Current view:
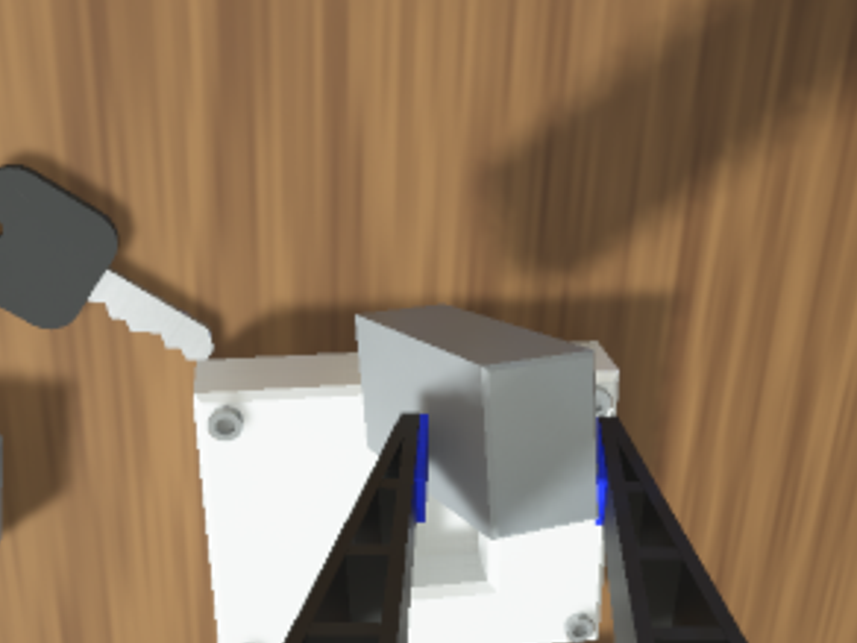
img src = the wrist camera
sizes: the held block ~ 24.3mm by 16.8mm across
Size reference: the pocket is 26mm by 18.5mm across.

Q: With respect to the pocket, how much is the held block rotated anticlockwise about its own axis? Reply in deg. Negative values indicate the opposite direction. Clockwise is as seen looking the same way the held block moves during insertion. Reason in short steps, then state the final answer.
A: Across its tip, its midline runs from [399, 312] to [409, 435]
Matched to the pocket, that would run from [400, 312] to [407, 436]
So it's rolled about 1° anticlockwise
Answer: 1
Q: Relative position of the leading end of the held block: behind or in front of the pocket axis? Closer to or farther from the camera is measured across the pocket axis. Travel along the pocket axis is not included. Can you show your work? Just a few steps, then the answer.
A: Tip at [404, 375], pocket at [447, 537]
Gap along the axis ≈ 10.0 mm
Pushed straight in, it lands at [397, 354]
Its miss has a component of 188.3 px toward the viewer
Scale that way ≈ 4.48 px/mm
Offset = 188.3 / 4.48 = 42.0 mm
Answer: In front
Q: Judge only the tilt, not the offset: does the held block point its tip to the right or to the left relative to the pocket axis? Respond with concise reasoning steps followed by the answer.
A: Tip at [404, 375]
50 mm back along its center line: [520, 434]
If it were straight, that would be at [446, 509]
The difference has a component of 92.1 px to the right
At about 7.02 px/mm, that's 92.1 / 7.02 = 13.1 mm
Its rear end leans asin(13.1 / 50) = 15° that way, so its tip points to the left
Answer: Left
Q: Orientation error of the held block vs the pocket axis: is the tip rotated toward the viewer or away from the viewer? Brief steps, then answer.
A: Tip at [404, 375]
50 mm back along its center line: [520, 434]
If it were straight, that would be at [446, 509]
The difference has a component of 42.0 px toward the viewer
At about 6.12 px/mm, that's 42.0 / 6.12 = 6.9 mm
Its rear end leans asin(6.9 / 50) = 8° that way, so its tip points away from the viewer
Answer: Away
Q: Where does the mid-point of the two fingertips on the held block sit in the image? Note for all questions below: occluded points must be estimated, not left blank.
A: [508, 435]
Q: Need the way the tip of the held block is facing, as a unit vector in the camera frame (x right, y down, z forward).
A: [-0.40, -0.23, 0.89]
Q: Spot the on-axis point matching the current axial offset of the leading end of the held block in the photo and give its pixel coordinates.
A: [455, 562]
